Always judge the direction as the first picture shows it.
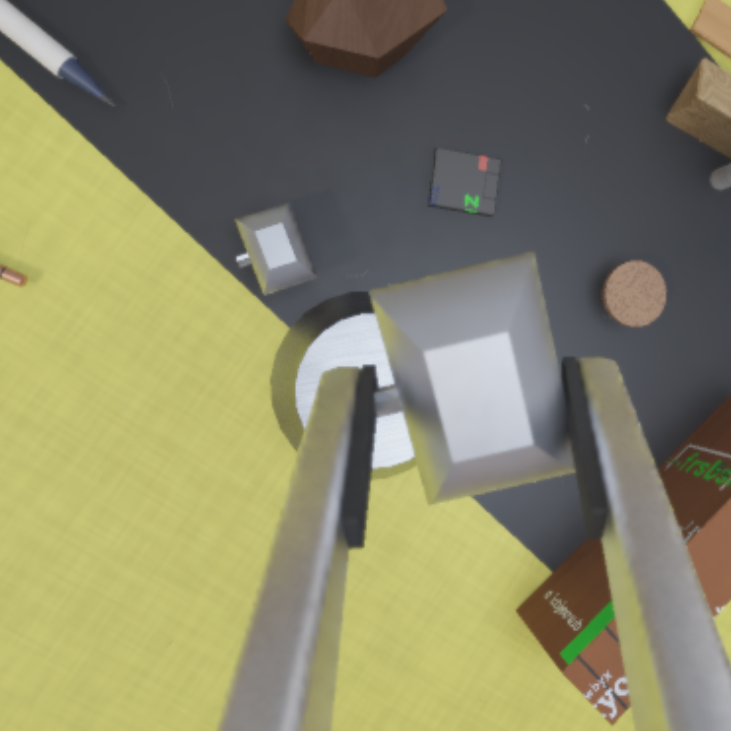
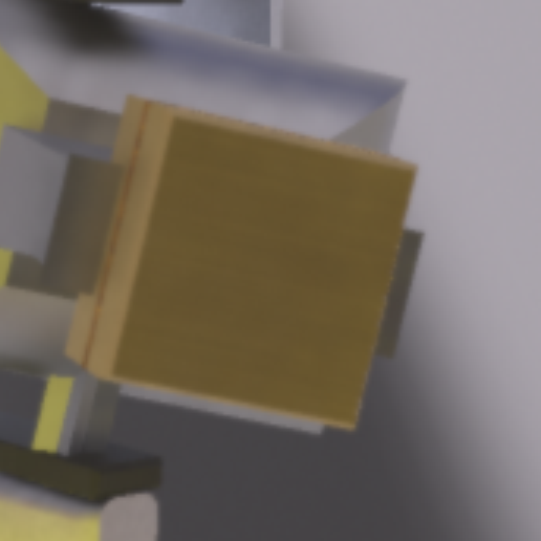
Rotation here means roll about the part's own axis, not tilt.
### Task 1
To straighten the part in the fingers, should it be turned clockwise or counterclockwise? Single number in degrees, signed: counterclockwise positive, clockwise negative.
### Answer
-11.4
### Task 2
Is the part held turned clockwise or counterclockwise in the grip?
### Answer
counterclockwise
